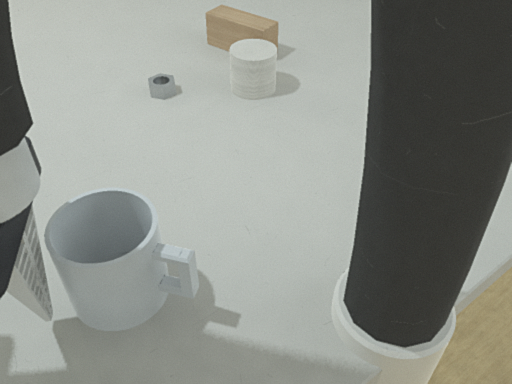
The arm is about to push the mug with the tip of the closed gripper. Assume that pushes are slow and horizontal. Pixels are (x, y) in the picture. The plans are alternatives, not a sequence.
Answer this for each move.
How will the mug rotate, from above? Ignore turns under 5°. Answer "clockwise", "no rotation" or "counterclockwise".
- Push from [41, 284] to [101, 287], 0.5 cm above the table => no rotation
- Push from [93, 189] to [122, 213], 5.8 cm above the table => clockwise
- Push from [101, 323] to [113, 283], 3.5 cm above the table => no rotation
